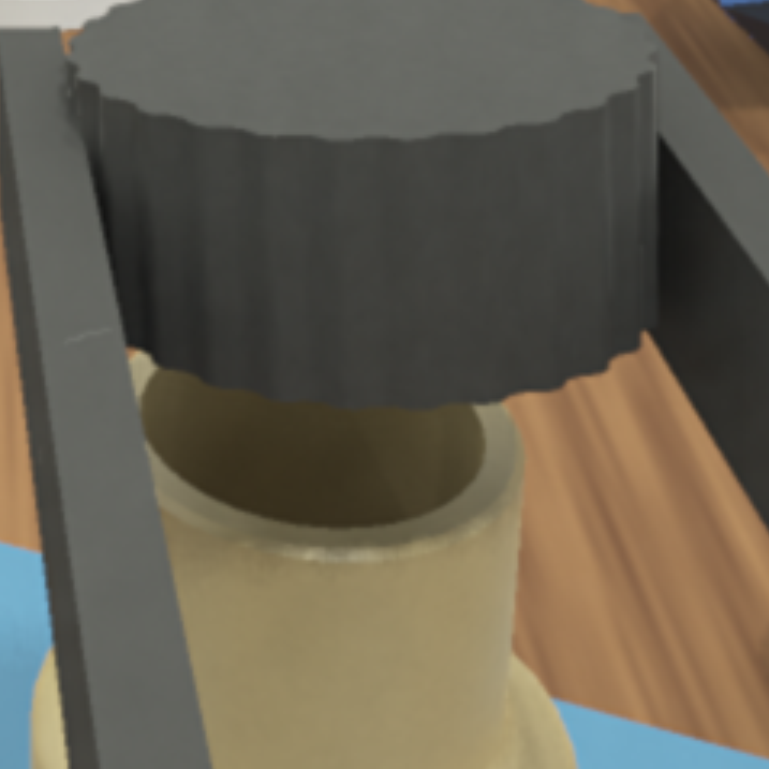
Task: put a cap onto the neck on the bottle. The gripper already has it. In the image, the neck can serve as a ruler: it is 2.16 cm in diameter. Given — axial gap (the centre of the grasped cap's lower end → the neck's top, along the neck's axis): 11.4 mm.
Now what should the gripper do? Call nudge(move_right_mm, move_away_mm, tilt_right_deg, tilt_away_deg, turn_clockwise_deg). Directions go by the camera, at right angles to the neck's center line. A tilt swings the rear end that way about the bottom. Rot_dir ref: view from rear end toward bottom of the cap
nudge(-2.2, 4.5, 4, -8, 0)
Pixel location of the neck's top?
(309, 420)
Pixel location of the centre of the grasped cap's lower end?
(359, 282)
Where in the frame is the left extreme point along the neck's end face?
(112, 396)
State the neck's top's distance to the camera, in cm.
12.5 cm
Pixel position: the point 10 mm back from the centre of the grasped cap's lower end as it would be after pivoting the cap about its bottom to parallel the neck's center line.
(367, 99)
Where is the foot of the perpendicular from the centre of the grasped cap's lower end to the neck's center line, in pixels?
(316, 230)
